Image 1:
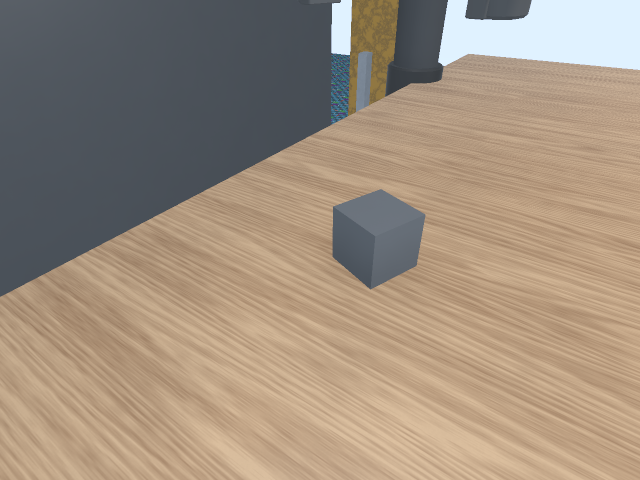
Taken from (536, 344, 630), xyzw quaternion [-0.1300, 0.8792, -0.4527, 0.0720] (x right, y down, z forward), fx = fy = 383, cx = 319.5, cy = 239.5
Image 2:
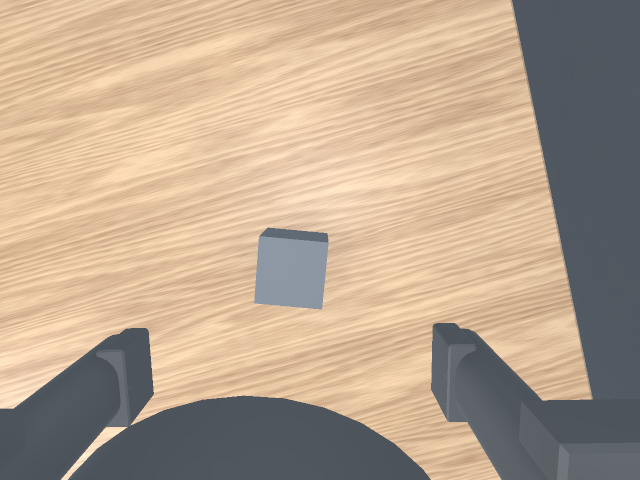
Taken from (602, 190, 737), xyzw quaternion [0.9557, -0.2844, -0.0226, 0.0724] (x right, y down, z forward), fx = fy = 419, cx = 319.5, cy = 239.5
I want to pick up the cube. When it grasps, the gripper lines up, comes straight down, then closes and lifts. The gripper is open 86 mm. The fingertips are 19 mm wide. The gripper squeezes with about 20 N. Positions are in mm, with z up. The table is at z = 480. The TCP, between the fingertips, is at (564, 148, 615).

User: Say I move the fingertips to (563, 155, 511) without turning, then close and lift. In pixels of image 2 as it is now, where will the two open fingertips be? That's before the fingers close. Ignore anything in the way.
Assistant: (218, 270) and (374, 267)

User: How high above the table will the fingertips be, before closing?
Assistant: 31 mm

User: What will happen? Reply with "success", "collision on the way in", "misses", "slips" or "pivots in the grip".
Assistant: success

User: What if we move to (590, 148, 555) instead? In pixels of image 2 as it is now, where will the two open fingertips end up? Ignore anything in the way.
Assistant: (253, 271) and (447, 268)

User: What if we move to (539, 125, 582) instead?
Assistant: (169, 404) and (385, 401)

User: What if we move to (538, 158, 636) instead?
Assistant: (17, 415) and (347, 410)

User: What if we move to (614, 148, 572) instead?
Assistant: (296, 249) and (512, 245)
